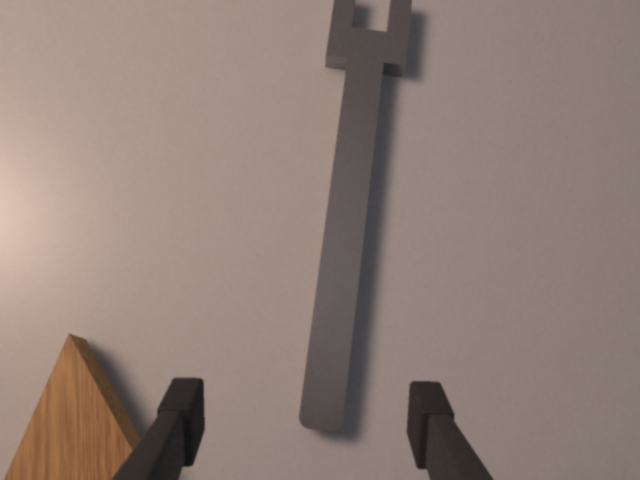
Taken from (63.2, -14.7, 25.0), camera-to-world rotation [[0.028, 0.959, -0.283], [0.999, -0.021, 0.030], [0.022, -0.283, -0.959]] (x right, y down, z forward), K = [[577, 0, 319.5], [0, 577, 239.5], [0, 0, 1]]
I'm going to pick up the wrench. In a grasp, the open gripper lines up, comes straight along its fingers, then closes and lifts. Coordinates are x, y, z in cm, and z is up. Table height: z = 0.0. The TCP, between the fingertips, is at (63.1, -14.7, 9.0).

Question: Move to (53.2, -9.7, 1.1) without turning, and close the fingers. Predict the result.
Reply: A finger hits the wrench on the way in.

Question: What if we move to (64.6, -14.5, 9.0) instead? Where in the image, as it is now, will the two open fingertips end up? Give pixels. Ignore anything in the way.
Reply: (211, 463) and (419, 466)

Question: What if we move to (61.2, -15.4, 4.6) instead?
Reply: (208, 349) and (363, 352)

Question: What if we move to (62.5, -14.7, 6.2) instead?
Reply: (220, 386) and (391, 389)

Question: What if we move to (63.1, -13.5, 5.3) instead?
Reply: (260, 404) and (425, 407)

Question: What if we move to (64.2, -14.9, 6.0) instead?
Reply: (212, 442) and (386, 444)
